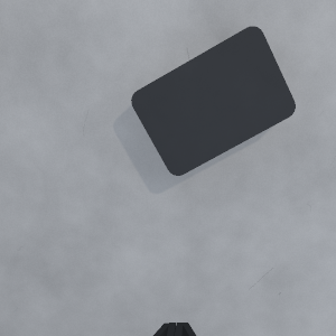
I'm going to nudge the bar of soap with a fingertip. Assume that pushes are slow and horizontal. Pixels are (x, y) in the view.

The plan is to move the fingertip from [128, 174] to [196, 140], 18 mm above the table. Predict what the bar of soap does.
It slides, and turns counterclockwise by about 10° (seen from above).
